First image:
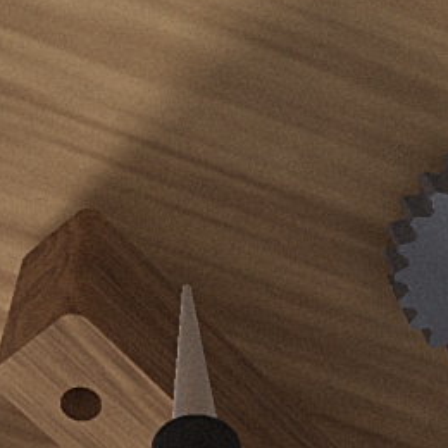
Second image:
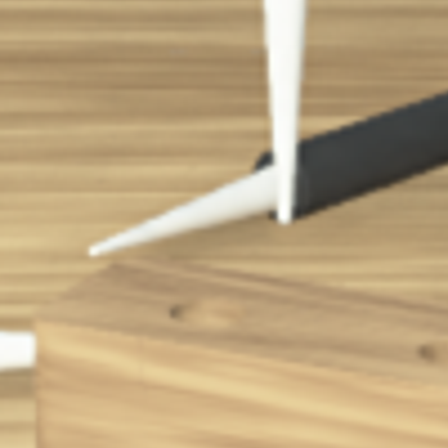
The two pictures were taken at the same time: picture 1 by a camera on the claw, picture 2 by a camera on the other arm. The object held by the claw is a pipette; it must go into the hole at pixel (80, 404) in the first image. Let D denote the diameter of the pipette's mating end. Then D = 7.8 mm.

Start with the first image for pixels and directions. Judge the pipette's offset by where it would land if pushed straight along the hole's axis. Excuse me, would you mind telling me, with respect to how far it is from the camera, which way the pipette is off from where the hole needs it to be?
Too near the camera
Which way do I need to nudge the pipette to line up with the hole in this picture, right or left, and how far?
Left, 20.4 mm
